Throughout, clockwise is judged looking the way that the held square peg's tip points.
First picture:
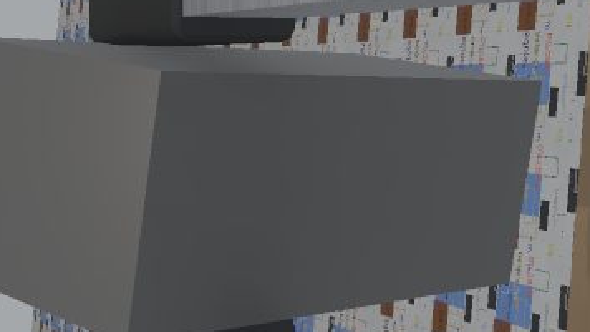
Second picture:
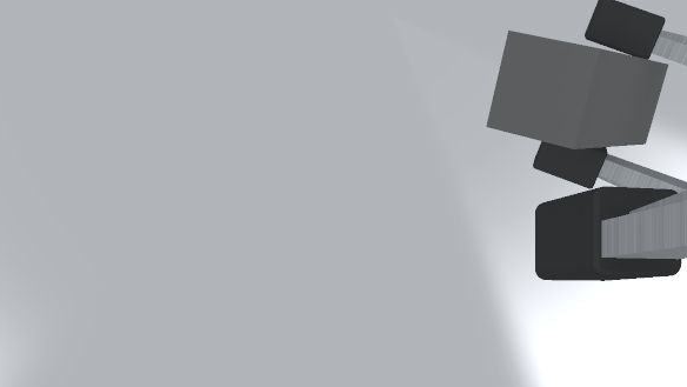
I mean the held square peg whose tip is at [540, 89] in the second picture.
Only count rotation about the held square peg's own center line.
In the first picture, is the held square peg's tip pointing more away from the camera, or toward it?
away

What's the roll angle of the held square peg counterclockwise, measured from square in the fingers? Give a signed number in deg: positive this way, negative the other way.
-9

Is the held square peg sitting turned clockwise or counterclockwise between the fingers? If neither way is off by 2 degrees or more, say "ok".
clockwise
